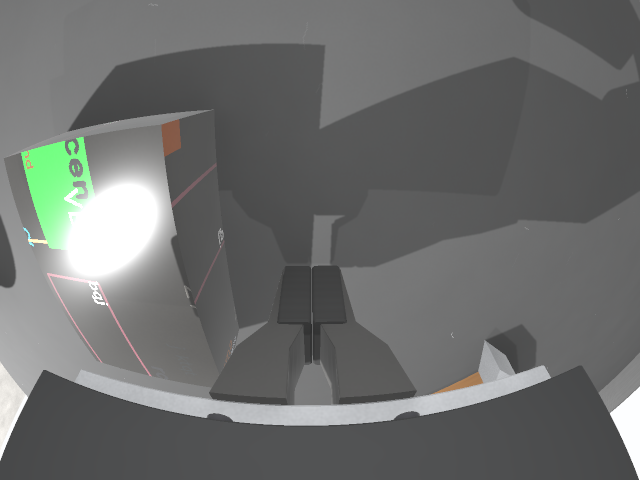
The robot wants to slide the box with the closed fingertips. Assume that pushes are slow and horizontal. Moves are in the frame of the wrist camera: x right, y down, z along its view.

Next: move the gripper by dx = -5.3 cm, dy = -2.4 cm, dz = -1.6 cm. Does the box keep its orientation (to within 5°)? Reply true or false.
false

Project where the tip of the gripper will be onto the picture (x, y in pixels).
(138, 213)

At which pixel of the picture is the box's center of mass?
(128, 263)

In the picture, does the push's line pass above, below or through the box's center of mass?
Above it
